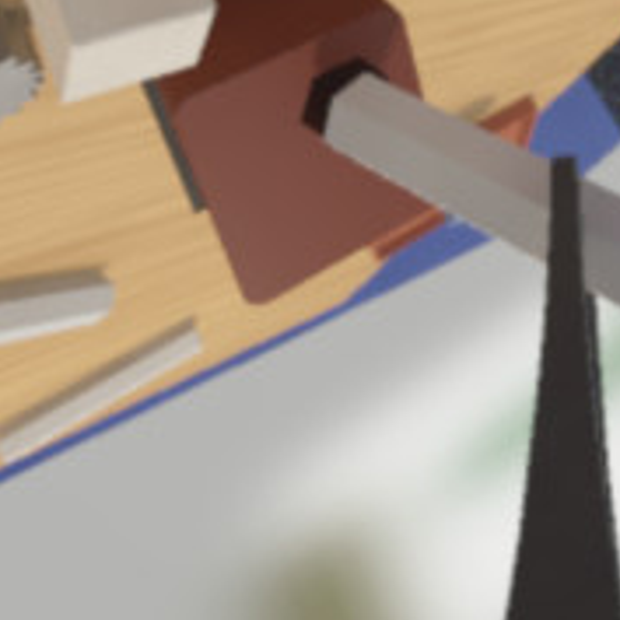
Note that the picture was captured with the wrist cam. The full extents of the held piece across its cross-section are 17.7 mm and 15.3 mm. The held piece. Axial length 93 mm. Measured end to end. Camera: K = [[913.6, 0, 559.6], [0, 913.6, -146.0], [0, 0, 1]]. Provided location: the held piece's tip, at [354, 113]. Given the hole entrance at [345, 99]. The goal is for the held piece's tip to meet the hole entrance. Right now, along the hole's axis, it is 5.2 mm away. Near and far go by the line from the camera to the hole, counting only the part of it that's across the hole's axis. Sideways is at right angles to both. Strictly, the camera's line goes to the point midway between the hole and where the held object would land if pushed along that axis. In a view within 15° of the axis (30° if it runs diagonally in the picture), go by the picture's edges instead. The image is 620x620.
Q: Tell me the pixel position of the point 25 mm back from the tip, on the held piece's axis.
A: [444, 159]
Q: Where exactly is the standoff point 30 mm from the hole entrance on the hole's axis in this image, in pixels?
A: [404, 180]
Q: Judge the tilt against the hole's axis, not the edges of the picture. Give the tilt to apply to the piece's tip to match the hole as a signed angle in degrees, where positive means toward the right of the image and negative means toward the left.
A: +19°
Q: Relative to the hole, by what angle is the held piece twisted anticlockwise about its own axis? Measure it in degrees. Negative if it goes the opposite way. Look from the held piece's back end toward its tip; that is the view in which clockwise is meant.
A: -1
